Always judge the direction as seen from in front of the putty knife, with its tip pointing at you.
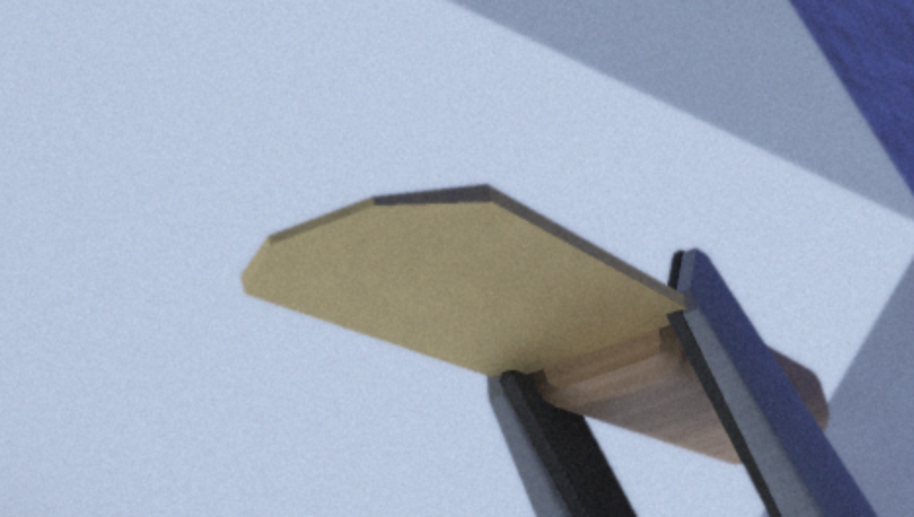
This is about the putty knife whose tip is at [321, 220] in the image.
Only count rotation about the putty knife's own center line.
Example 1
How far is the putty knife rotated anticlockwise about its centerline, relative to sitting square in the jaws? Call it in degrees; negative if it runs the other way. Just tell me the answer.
-5

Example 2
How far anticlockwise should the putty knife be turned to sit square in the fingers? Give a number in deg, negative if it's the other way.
5
